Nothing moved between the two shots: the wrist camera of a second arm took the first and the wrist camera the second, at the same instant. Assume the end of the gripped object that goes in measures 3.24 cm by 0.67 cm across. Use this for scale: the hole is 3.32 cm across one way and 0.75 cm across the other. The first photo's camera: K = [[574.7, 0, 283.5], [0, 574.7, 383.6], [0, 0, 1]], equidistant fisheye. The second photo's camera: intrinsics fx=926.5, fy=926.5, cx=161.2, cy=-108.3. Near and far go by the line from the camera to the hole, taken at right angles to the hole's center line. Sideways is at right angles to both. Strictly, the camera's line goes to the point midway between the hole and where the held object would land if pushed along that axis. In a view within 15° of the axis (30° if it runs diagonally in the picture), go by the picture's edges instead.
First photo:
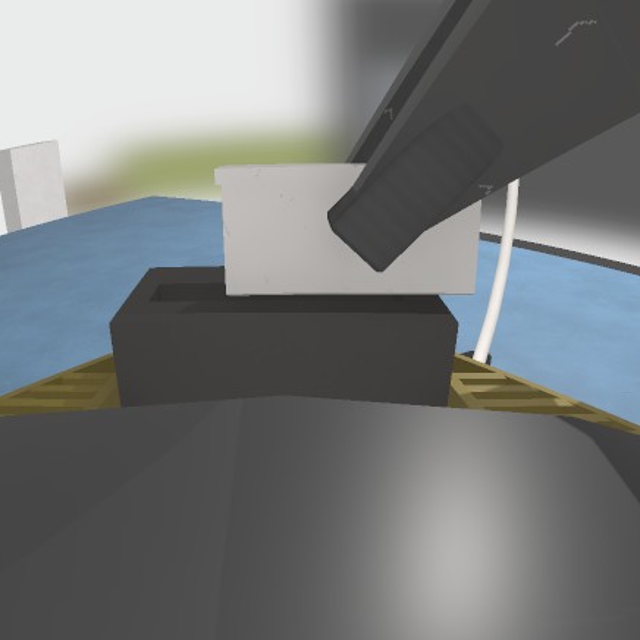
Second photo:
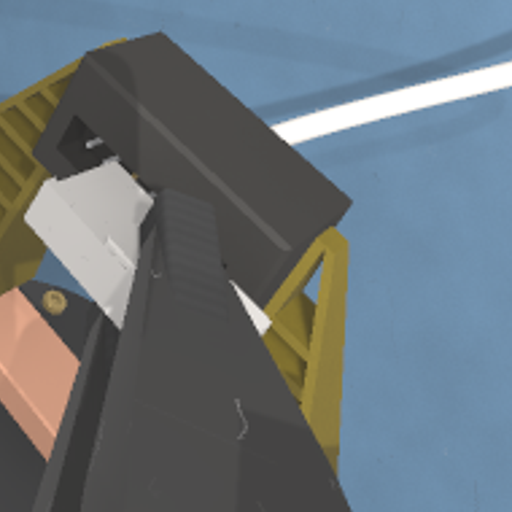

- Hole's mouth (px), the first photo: (276, 290)
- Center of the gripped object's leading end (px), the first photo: (350, 287)
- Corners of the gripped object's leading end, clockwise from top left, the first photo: (230, 283), (459, 282), (474, 295), (226, 296)
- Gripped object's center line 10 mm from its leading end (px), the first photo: (351, 213)
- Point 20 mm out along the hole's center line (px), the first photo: (275, 139)
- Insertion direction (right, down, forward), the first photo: [0.00, 0.88, 0.47]
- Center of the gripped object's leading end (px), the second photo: (179, 252)
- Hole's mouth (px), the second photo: (136, 203)
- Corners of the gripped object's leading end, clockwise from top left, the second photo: (116, 160), (273, 321), (248, 354), (96, 192)
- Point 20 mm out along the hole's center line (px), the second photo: (49, 249)
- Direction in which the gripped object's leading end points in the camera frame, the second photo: [0.55, 0.02, 0.84]
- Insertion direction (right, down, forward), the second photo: [0.56, -0.03, 0.83]
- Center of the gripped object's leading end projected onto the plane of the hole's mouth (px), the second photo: (181, 251)
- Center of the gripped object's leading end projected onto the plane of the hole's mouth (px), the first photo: (350, 291)
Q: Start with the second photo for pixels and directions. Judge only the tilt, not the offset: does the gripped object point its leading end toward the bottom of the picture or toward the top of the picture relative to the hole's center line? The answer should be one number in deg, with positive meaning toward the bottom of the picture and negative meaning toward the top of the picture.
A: +2.0
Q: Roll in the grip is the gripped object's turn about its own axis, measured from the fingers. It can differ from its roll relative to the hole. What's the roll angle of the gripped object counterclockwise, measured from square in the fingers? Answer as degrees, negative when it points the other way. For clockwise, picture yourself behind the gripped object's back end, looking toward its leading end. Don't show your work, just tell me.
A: 0.0
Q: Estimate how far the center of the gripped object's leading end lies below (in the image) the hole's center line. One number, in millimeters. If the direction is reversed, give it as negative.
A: +9.2
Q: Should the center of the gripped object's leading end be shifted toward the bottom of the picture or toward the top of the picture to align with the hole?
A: Up
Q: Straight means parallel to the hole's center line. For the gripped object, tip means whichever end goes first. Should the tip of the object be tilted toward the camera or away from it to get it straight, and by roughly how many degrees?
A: Toward the camera, 2.4°
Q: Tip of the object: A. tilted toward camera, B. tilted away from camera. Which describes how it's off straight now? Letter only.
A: B
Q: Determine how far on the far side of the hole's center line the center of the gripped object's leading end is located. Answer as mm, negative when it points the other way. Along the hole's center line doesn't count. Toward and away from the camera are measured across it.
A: -3.5
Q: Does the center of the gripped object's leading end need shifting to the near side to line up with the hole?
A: No
